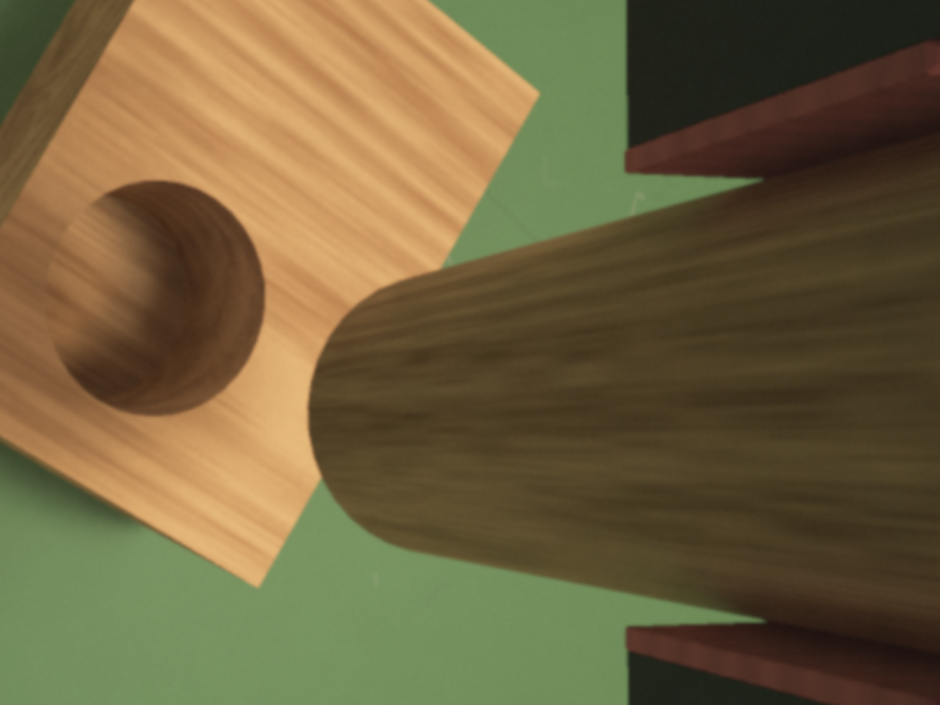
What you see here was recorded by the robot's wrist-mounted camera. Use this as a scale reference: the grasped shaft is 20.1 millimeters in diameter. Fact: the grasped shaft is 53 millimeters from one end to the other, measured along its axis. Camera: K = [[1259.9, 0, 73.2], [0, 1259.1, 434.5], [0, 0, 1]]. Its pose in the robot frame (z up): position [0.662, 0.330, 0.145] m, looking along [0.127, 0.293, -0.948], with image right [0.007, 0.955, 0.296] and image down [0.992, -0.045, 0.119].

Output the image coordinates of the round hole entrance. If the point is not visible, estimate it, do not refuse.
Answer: [158, 299]
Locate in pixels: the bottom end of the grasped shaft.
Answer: [439, 414]
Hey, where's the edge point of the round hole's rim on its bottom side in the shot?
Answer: [143, 416]
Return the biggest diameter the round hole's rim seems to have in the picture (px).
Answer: 236
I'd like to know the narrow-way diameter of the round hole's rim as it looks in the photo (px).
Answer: 219
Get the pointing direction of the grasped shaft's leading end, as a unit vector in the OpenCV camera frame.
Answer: [-0.19, 0.00, 0.98]
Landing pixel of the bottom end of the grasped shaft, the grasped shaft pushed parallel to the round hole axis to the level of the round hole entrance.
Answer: [236, 377]
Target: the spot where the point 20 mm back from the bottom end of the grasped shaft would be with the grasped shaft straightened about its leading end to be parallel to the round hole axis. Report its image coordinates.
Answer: [640, 450]
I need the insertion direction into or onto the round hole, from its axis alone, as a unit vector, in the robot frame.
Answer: [0.00, 0.00, -1.00]
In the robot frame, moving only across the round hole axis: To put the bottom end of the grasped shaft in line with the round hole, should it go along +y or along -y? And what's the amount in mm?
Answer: 8 mm -y
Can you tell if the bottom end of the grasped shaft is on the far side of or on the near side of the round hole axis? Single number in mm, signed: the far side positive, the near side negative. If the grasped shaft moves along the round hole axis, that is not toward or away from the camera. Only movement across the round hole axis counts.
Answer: 9
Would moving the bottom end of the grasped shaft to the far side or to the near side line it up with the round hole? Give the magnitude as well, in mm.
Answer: 9 mm to the near side
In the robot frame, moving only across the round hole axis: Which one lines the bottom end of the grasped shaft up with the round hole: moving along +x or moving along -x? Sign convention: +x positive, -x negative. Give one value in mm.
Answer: -8
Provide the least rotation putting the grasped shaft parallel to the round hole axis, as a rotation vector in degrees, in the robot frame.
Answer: [-6, 7, 0]
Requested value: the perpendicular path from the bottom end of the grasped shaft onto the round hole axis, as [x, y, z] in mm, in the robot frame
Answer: [-7.7, -8.2, 0.0]
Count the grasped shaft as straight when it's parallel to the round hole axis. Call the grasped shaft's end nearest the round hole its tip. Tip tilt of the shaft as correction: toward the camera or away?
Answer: As correction, the tip should be tilted 7° toward the camera.
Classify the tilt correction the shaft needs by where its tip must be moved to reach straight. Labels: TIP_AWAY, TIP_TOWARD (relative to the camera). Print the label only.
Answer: TIP_TOWARD
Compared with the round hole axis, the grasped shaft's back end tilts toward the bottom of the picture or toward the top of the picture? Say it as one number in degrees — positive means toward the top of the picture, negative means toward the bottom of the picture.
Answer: 6
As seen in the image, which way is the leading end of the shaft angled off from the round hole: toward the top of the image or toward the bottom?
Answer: bottom
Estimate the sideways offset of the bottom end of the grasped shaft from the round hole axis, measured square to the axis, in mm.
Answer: 11
